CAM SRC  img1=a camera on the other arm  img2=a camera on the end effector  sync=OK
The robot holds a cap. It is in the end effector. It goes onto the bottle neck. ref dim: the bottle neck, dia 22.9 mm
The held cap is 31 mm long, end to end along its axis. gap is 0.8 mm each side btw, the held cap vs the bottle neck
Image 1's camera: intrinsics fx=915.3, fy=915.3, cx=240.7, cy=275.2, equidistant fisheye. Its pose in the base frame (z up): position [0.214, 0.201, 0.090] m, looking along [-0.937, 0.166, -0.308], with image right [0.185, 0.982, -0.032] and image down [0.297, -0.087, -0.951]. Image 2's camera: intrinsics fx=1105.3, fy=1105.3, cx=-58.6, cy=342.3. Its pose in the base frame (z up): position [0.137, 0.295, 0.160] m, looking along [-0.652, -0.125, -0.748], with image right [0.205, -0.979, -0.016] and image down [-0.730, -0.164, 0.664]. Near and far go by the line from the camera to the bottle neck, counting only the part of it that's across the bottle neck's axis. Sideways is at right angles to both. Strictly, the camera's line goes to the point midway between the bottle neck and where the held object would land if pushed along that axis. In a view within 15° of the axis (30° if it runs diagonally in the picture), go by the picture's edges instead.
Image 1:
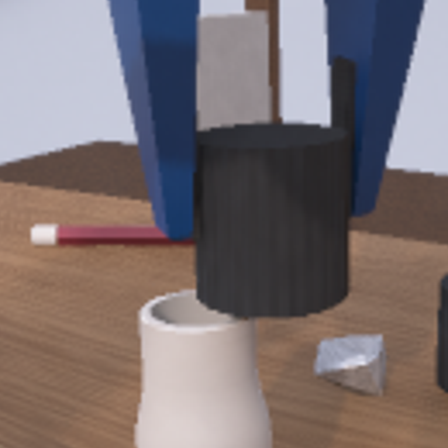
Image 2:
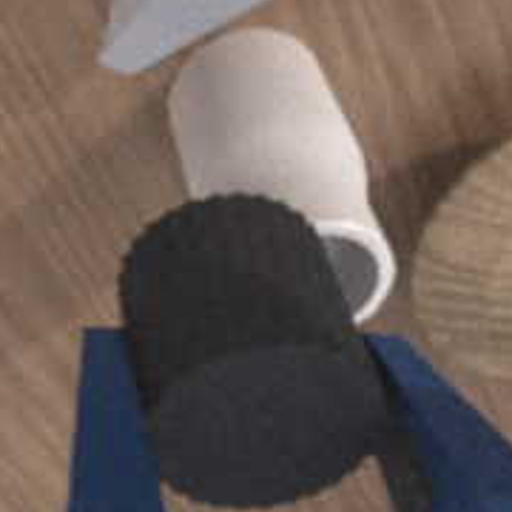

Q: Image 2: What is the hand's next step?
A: Move the cap 1.26 cm to the right and 0.86 cm further from the camera. Then push it straight on.
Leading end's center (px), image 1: [272, 292]
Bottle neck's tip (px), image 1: [197, 308]
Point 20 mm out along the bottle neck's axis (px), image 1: [192, 209]
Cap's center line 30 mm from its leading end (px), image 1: [269, 142]
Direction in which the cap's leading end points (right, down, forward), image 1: [0.03, 0.95, 0.31]
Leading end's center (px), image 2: [219, 277]
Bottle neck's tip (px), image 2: [315, 285]
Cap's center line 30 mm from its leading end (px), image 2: [260, 424]
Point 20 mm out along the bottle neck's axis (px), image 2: [350, 377]
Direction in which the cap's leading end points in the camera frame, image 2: [0.02, -0.66, 0.75]
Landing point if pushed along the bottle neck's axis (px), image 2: [217, 270]
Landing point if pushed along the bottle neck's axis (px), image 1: [272, 300]
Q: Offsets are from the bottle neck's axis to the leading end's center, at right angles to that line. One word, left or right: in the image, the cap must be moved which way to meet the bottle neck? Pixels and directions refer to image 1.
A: left
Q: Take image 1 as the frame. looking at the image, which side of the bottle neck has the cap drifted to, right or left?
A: right
